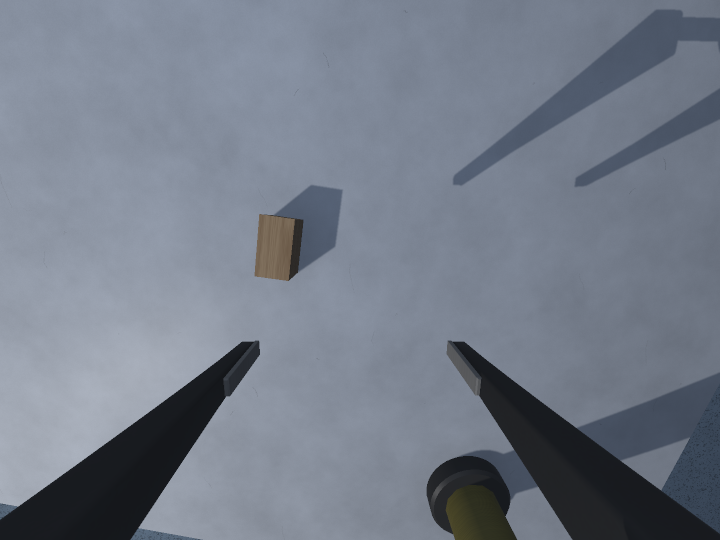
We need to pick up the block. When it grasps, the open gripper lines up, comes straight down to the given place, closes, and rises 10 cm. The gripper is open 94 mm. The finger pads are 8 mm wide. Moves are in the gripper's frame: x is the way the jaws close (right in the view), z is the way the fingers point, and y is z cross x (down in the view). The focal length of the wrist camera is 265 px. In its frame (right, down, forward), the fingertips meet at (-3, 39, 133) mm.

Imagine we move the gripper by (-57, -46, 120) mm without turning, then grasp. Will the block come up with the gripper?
Yes.
